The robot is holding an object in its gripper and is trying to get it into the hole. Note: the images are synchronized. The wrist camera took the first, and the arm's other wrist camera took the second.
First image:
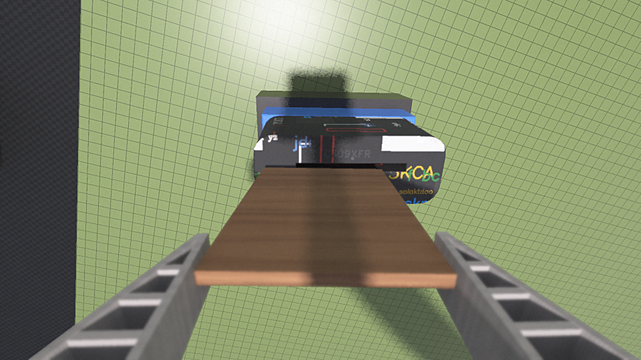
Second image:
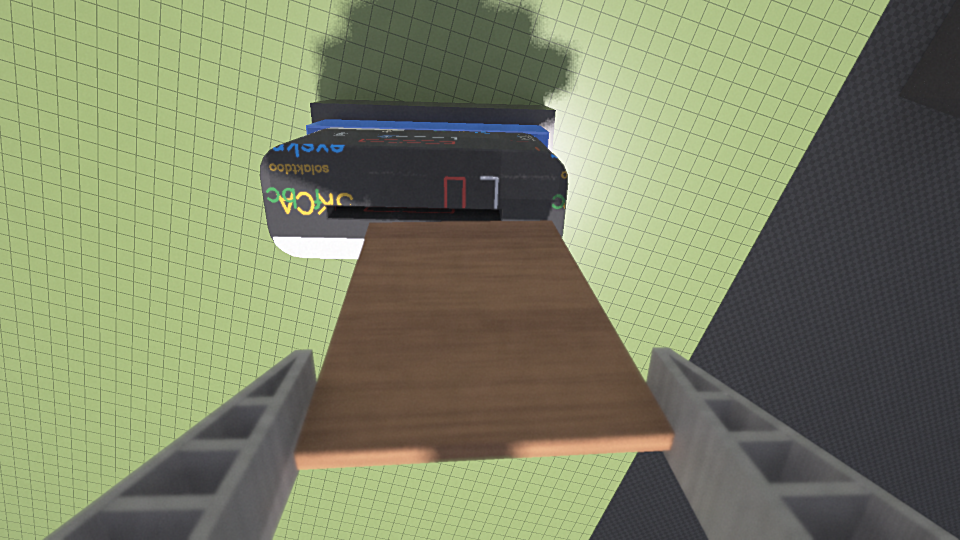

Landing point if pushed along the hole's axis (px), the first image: (321, 165)

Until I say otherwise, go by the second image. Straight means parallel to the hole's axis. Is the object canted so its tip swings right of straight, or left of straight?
Left

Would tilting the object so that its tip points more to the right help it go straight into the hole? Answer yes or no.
yes
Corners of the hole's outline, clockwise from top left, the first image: (295, 163), (406, 163), (405, 171), (295, 171)
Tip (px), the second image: (462, 226)
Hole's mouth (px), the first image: (351, 167)
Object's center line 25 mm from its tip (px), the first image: (322, 186)
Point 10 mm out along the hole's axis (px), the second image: (411, 221)
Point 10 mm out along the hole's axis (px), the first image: (354, 173)
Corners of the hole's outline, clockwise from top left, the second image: (326, 205), (502, 209), (501, 222), (327, 218)
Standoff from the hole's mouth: 10 mm
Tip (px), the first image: (322, 171)
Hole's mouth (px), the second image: (414, 214)

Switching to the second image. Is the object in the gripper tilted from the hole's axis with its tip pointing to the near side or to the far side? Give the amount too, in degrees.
4 degrees to the near side
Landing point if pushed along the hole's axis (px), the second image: (462, 218)
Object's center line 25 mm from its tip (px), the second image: (466, 258)
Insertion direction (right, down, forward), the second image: [-0.01, -0.39, 0.92]
